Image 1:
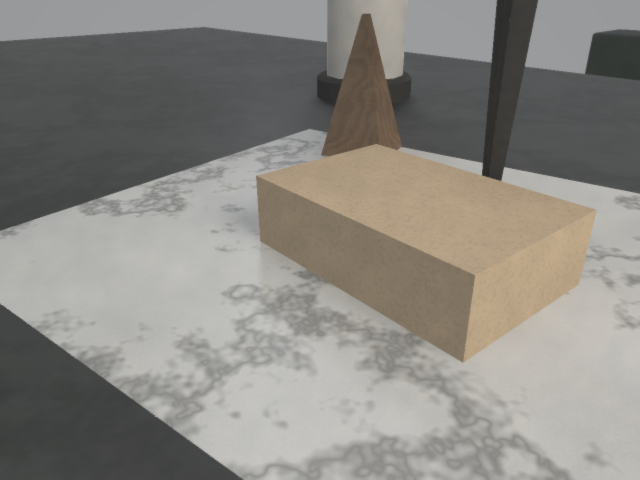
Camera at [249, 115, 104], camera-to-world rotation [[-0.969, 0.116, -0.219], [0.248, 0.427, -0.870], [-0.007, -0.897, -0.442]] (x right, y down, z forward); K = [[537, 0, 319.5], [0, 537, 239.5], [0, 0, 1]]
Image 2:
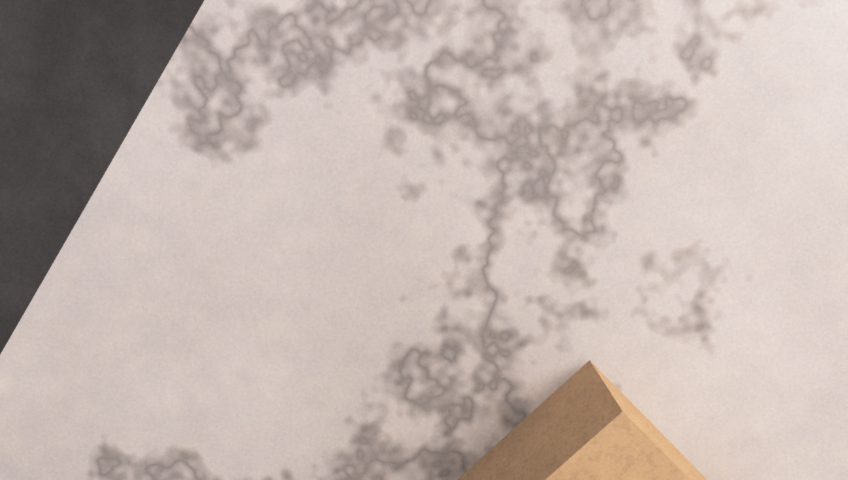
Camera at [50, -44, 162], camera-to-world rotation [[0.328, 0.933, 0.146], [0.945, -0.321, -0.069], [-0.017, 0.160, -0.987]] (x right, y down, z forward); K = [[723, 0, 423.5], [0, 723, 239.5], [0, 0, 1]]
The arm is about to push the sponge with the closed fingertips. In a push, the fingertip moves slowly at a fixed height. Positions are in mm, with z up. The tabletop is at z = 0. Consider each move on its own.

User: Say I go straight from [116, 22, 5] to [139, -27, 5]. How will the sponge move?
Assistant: It slides along with almost no turn.

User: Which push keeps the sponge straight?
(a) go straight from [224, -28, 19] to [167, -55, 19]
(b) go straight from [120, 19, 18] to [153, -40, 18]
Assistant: (b)

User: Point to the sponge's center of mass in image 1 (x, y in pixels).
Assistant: [409, 227]

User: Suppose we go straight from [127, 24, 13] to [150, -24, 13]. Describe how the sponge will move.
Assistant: It slides along with almost no turn.

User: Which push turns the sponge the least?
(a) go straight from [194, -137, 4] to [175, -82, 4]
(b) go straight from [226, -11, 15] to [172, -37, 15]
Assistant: (a)
